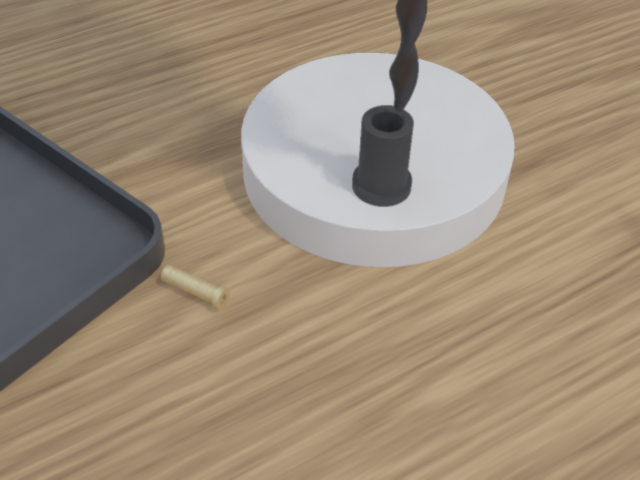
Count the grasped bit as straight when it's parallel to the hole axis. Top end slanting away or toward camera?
toward
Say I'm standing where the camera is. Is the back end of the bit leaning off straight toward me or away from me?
Toward
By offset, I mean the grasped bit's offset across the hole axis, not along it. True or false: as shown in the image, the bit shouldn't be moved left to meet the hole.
False
